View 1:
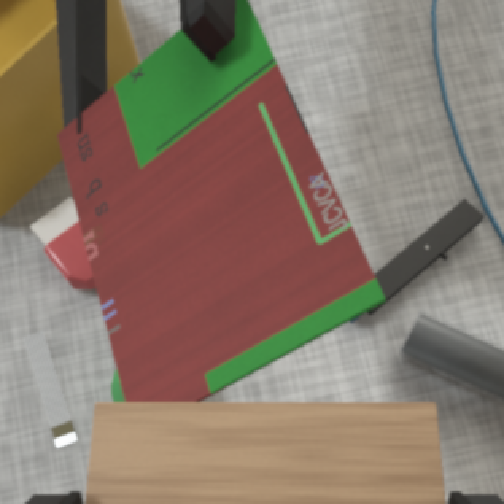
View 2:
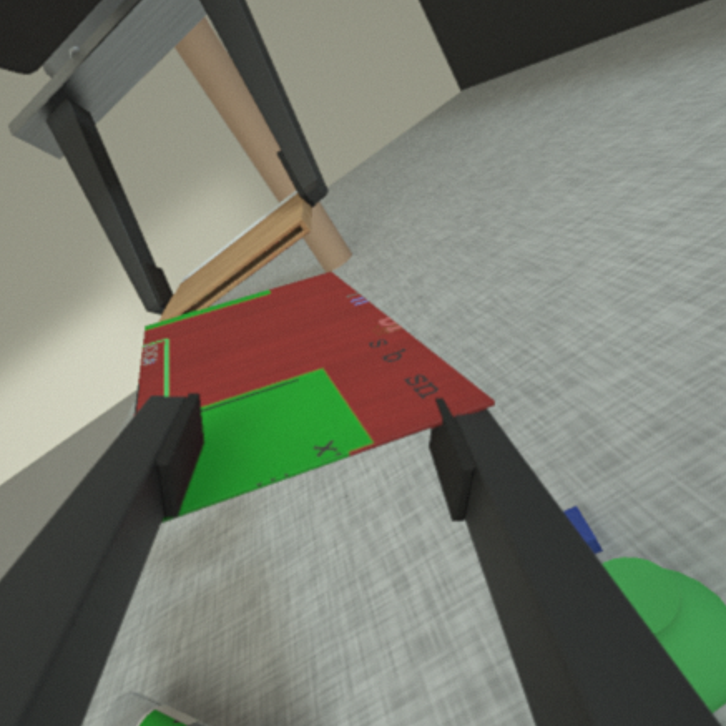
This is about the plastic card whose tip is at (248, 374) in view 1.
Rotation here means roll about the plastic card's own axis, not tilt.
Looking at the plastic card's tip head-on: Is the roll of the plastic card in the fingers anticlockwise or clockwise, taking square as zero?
clockwise

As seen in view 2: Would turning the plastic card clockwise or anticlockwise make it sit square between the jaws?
clockwise

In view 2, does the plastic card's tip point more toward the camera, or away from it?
away

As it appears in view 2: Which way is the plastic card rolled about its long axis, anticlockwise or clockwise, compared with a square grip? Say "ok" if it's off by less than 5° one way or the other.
anticlockwise

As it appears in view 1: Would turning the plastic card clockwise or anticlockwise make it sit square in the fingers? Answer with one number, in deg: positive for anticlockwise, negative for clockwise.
+14
